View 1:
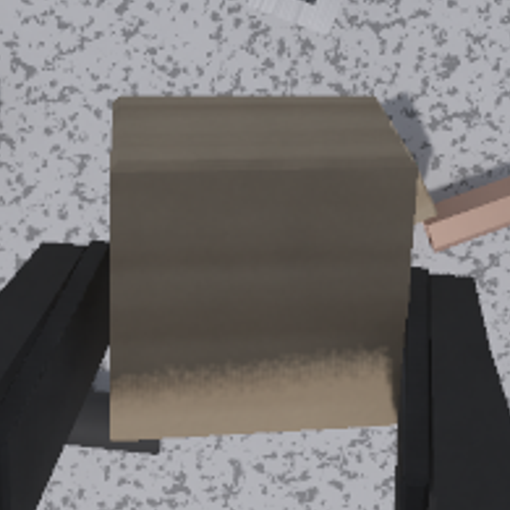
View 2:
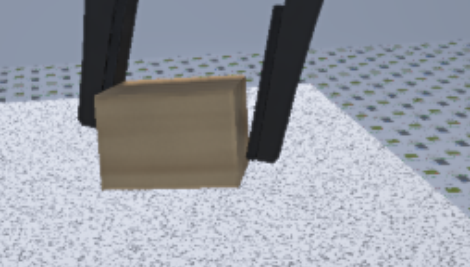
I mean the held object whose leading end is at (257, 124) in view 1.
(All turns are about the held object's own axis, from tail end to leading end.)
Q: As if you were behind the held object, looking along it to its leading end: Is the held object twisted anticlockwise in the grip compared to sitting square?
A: no

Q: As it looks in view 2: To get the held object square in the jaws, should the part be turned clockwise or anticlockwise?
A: clockwise

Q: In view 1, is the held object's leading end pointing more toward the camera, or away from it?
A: toward

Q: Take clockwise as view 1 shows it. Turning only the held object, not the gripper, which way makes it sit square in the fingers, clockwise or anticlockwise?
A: clockwise
